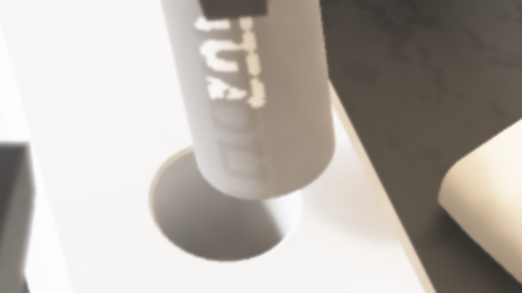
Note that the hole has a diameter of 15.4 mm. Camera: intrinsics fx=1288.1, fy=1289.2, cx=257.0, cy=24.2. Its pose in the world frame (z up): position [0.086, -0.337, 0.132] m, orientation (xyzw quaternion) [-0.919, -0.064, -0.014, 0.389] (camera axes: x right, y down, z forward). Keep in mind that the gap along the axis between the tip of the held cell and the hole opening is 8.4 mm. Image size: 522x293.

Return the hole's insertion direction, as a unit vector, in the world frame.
[0.00, 0.00, -1.00]
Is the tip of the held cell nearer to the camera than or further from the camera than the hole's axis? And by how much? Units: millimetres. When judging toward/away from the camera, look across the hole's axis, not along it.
0 mm
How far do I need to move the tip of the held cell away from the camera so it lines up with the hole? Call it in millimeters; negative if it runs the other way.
0
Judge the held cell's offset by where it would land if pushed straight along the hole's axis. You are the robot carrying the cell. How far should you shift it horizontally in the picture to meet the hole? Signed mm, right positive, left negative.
-4 mm
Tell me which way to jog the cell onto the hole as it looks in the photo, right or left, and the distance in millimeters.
Left, 4 millimeters
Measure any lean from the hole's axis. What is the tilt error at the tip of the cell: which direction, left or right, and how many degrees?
Right, 12°
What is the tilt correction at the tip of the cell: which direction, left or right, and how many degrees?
Left, 12°
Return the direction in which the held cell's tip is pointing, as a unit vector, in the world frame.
[0.20, -0.03, -0.98]
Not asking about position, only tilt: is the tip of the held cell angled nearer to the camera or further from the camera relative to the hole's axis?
nearer
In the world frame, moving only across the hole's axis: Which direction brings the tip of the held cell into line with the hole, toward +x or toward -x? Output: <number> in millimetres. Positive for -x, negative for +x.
4
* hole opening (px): (225,199)
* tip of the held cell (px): (266,148)
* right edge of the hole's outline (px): (297,206)
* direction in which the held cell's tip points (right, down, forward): [0.13, 0.74, 0.66]
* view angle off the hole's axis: 38°
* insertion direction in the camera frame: [-0.08, 0.71, 0.70]
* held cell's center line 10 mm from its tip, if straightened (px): (274,80)
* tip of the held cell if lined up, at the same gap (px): (230,147)
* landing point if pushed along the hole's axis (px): (259,199)
